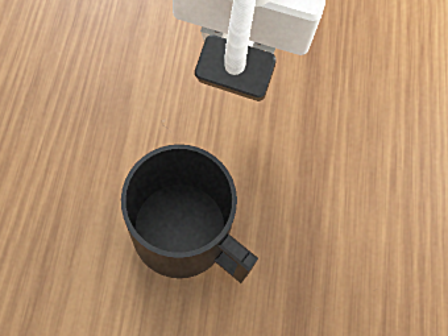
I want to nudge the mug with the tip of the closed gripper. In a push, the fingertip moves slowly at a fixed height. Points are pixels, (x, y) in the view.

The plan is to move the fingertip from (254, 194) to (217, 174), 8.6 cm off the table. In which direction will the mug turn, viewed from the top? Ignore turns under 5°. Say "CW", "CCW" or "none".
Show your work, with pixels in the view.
In the view, it goes mostly left.
The center of mass is at (185, 222). Projected to the push's height, it's at (185, 207).
The push's line passes above the center of mass.
Pushing left, above the center of mass, turns it counterclockwise.
Answer: CCW
